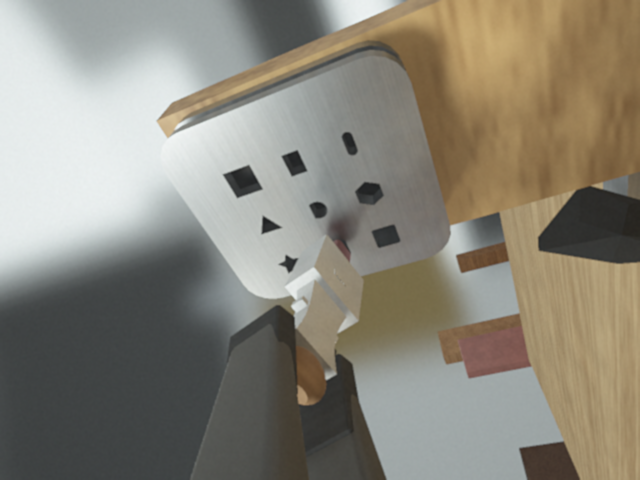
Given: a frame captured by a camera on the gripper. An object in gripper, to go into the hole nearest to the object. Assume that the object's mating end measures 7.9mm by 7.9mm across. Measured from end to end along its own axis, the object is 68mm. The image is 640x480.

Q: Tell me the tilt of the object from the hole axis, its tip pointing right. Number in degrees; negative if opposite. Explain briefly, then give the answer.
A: Tip at (336, 252)
50 mm back along its center line: (311, 338)
If it were straight, that would be at (336, 382)
The difference has a component of 23.9 px left
At about 4.2 px/mm, that's 23.9 / 4.2 = 5.7 mm
Its back end leans asin(5.7 / 50) = 7° that way, so its tip points right
Answer: 7
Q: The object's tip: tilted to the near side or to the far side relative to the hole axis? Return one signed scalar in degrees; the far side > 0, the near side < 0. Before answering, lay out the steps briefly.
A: If it were straight, the object would be seen about 40° from end-on
It's seen about 24° from end-on
Its back end leans 40 - 24 = 16° to the near side, so its tip points to the far side
Answer: 16
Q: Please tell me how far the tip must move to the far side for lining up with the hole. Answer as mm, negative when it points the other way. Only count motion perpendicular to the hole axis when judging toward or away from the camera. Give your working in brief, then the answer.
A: Tip at (336, 252), hole at (337, 250)
Gap along the axis ≈ 2.8 mm
Pushed straight in, it lands at (336, 247)
Its miss has a component of 3.0 px to the near side
Scale that way ≈ 2.25 px/mm
Offset = 3.0 / 2.25 = 1.3 mm
Answer: 1.3
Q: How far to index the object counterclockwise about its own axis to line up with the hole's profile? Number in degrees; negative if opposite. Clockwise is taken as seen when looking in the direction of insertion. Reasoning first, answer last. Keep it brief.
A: Across its tip, its midline runs from (329, 244) to (343, 261)
Matched to the hole, that would run from (332, 242) to (340, 263)
So it's rolled about 18° counterclockwise
Answer: -18
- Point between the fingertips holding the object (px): (293, 350)
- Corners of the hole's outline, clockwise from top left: (321, 245), (344, 238), (352, 255), (330, 262)
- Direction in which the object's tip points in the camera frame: [0.15, -0.37, 0.92]
